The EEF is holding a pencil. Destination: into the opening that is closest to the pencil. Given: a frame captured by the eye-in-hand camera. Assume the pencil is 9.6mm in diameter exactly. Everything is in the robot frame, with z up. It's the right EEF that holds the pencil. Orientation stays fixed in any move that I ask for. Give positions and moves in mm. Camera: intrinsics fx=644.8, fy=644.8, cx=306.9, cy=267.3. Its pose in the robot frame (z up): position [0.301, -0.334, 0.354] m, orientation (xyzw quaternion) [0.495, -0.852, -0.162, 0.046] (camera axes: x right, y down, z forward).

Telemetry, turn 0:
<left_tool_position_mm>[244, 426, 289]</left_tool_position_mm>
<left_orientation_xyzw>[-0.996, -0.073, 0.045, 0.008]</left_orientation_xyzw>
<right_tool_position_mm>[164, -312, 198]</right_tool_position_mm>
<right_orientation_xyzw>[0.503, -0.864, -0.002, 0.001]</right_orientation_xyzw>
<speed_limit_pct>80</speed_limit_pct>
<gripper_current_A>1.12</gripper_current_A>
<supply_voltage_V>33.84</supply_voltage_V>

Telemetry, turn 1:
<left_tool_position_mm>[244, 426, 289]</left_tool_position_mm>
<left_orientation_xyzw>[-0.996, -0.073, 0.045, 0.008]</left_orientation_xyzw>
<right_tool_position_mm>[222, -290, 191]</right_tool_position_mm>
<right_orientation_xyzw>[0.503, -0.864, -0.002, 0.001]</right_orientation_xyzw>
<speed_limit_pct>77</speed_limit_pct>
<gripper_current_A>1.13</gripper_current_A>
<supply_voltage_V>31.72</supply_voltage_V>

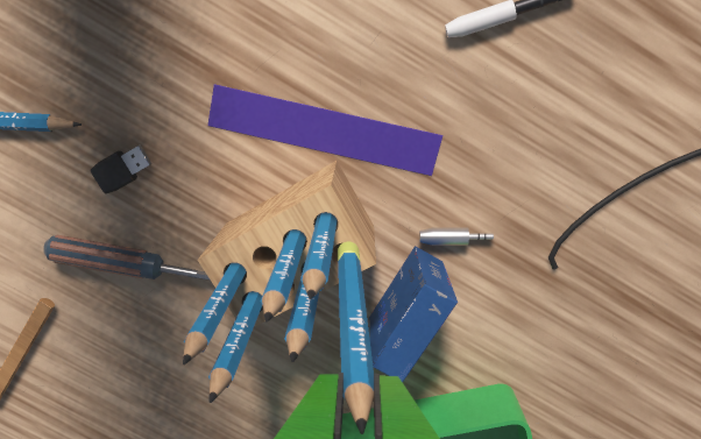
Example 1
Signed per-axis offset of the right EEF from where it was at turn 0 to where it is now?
[58, 22, -7]

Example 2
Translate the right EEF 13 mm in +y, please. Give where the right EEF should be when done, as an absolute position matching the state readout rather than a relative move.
[222, -277, 191]
